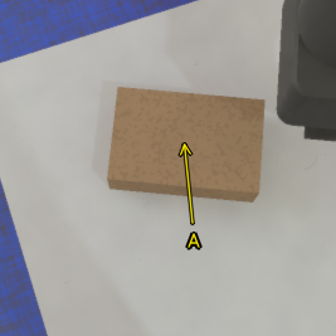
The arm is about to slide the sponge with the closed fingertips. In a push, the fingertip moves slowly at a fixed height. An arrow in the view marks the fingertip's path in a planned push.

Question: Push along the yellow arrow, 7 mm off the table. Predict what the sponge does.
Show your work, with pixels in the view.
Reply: The push goes from (192, 223) to (184, 144).
In the view, it goes mostly up.
The center of mass is at (185, 145).
The push's line passes through the center of mass.
Pushing up, through the center of mass, slides it with almost no turn.
Answer: It slides along with almost no turn.
